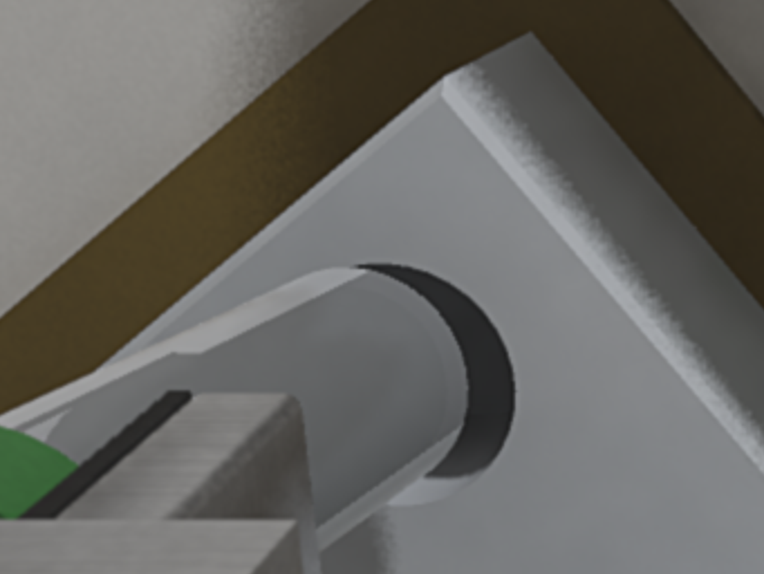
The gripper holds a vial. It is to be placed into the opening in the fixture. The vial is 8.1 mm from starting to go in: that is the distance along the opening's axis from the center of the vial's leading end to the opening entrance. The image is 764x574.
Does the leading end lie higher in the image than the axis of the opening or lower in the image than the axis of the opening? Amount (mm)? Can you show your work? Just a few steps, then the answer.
Leading end at (361, 377), opening at (390, 386)
Gap along the axis ≈ 8.1 mm
Pushed straight in, it lands at (387, 354)
Its miss has a component of 31.7 px toward the top of the picture
Scale that way ≈ 11.64 px/mm
Offset = 31.7 / 11.64 = 2.7 mm
So: 2.7 mm higher

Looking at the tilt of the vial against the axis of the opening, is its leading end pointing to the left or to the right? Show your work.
Leading end at (361, 377)
10 mm back along its center line: (312, 406)
If it were straight, that would be at (325, 409)
The difference has a component of 12.9 px to the left
At about 12.97 px/mm, that's 12.9 / 12.97 = 1.0 mm
Its tail end leans asin(1.0 / 10) = 6° that way, so its leading end points to the right
So: Right

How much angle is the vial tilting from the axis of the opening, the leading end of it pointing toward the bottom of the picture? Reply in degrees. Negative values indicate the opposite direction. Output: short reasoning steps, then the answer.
Leading end at (361, 377)
10 mm back along its center line: (312, 406)
If it were straight, that would be at (325, 409)
The difference has a component of 2.4 px toward the top of the picture
At about 12.65 px/mm, that's 2.4 / 12.65 = 0.2 mm
Its tail end leans asin(0.2 / 10) = 1° that way, so its leading end points toward the bottom of the picture
So: 1

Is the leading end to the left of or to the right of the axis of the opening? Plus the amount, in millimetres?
0.1 mm left

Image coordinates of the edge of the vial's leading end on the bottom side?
(369, 476)

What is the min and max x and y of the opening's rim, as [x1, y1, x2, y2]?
[266, 263, 515, 505]
